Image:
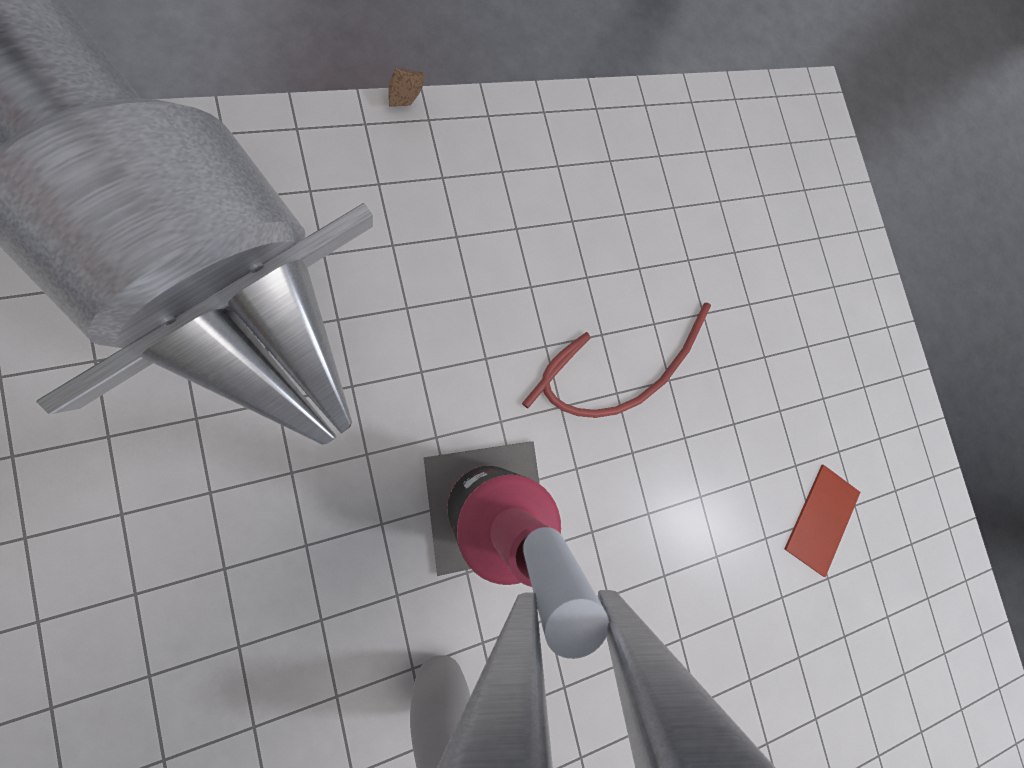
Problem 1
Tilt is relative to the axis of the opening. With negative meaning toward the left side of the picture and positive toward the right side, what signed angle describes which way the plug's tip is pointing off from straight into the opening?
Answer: +3.6°
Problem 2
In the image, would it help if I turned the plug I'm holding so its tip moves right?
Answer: No
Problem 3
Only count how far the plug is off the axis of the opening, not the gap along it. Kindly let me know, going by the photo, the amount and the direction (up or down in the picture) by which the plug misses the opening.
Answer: Up, 6 mm
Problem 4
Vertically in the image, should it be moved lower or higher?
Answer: Lower
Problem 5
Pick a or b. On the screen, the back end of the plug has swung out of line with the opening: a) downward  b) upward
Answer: a
